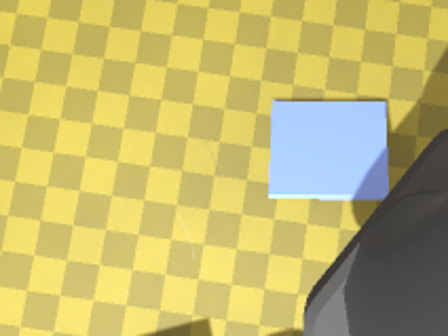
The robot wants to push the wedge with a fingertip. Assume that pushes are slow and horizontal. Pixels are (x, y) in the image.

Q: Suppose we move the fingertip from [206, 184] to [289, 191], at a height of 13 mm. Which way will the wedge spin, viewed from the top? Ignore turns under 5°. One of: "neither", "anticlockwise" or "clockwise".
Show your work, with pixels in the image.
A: In the image, it goes mostly right.
The center of mass is at [328, 160].
The push's line passes below the center of mass.
Pushing right, below the center of mass, turns it counterclockwise.
Answer: anticlockwise
